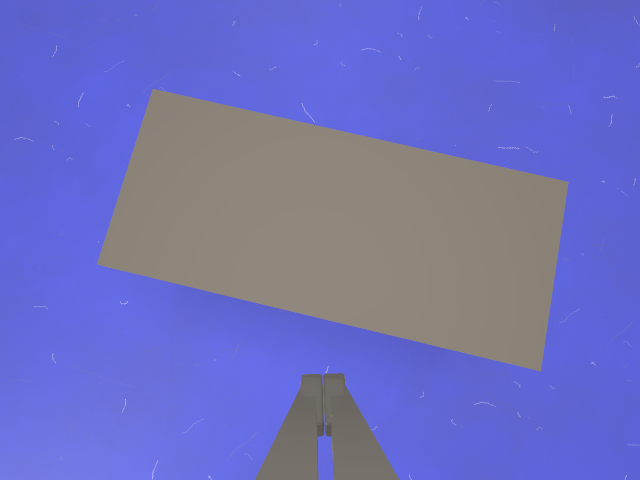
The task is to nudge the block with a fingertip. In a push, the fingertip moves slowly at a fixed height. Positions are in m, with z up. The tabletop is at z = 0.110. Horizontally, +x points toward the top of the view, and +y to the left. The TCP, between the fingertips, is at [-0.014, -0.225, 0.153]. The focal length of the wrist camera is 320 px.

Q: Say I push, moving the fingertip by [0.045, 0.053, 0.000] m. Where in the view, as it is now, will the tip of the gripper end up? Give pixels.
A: [183, 254]

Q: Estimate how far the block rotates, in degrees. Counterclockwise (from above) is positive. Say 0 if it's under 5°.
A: -9
